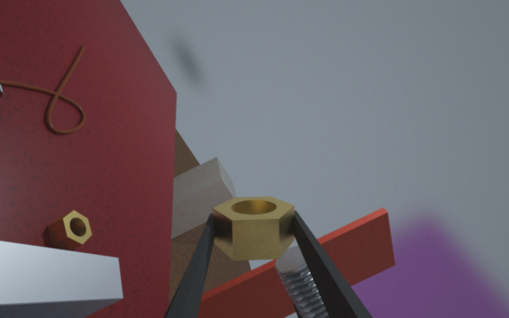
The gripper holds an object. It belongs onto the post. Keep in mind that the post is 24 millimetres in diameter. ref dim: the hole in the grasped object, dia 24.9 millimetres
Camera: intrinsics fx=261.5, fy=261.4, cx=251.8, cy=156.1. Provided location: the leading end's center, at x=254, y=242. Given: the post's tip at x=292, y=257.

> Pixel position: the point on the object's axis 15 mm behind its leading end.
x=254, y=216
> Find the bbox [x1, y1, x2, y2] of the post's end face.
[275, 245, 310, 271]
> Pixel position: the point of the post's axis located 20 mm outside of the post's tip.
x=277, y=227
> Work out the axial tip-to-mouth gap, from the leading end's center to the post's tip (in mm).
18.2
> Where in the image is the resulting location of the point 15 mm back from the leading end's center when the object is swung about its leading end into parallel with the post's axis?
x=242, y=219
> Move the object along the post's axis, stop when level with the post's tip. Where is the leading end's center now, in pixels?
x=268, y=269
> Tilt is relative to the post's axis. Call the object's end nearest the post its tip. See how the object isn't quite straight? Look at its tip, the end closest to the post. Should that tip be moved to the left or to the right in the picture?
Right
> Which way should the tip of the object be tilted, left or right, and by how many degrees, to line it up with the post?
Right, 25 degrees
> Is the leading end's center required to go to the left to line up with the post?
no
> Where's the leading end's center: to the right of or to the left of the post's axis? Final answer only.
left
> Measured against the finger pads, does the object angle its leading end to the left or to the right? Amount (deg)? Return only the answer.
0 degrees
